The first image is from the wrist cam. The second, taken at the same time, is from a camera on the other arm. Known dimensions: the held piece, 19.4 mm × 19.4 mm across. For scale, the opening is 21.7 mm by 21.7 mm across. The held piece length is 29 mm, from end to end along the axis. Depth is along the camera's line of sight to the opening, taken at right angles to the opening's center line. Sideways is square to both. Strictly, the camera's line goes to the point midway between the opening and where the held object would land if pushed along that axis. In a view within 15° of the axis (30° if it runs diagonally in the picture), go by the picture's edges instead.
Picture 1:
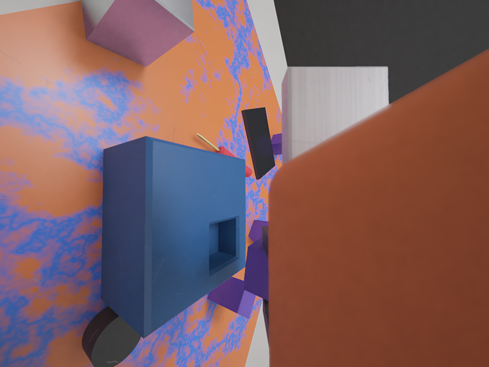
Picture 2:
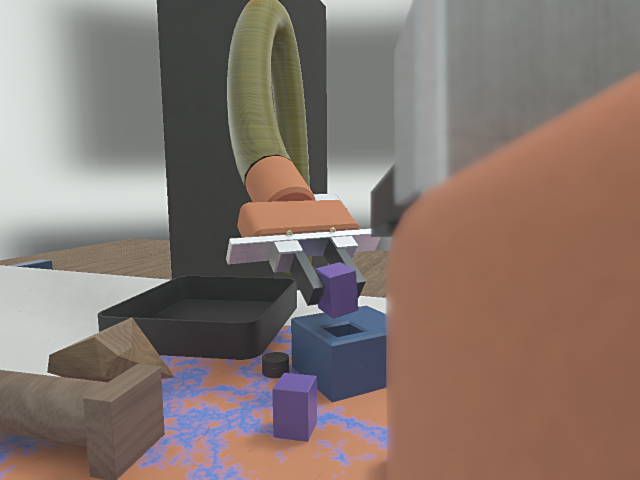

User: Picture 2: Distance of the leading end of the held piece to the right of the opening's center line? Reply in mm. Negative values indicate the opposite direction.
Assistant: -3.8
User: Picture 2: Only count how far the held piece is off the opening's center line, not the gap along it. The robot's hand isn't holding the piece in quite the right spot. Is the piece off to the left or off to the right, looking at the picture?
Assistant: It's off to the left.
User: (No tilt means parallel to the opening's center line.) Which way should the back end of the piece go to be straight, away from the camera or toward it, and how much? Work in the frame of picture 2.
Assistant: Away from the camera, 9 degrees.
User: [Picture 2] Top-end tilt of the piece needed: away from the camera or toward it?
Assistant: The top end needs tilting 9° away from the camera.
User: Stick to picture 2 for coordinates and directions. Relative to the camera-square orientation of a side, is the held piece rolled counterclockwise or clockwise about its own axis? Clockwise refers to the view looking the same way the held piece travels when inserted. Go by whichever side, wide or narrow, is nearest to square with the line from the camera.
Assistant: Counterclockwise
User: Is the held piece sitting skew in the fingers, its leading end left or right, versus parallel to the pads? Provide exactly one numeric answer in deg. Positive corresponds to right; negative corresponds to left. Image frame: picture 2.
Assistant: 8
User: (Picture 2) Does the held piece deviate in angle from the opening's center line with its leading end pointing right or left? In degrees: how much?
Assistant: 4° right
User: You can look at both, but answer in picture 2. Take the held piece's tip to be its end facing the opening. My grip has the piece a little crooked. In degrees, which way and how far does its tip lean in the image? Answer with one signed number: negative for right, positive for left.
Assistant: -4°
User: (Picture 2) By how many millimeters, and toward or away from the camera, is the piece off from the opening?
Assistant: 5.9 mm toward the camera.
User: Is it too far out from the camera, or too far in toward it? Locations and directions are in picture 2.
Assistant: Too far in toward the camera, 5.9 mm.
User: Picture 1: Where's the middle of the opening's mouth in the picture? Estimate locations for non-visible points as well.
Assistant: [226, 242]
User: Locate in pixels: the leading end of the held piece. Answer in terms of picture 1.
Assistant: [253, 259]
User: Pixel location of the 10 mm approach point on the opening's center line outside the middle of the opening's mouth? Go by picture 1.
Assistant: [242, 246]
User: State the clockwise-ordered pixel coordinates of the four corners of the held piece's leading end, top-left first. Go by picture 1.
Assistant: [247, 246], [262, 236], [258, 269], [243, 286]
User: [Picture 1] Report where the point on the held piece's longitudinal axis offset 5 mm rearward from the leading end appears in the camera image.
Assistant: [263, 262]
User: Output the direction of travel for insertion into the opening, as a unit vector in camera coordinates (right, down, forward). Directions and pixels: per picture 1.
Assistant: [-0.83, 0.02, 0.56]
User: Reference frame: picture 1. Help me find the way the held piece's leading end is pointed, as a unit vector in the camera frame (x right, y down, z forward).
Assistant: [-0.88, -0.12, 0.47]
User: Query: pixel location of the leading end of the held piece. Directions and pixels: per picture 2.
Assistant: [338, 310]
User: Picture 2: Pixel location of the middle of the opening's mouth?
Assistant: [343, 328]
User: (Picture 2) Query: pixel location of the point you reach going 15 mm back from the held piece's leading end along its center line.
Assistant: [336, 288]
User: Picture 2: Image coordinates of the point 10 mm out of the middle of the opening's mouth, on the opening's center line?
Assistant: [343, 314]
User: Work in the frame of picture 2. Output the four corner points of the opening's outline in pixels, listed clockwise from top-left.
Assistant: [321, 326], [349, 321], [366, 330], [337, 336]
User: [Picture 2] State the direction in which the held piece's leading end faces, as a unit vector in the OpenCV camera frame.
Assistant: [0.08, 0.96, 0.28]
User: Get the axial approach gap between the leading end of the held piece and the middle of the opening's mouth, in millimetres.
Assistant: 14.6
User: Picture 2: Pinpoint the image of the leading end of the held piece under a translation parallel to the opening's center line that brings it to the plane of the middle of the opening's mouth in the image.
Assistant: [338, 331]
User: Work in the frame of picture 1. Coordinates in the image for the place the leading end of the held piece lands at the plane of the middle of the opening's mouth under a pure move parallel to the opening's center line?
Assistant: [229, 252]
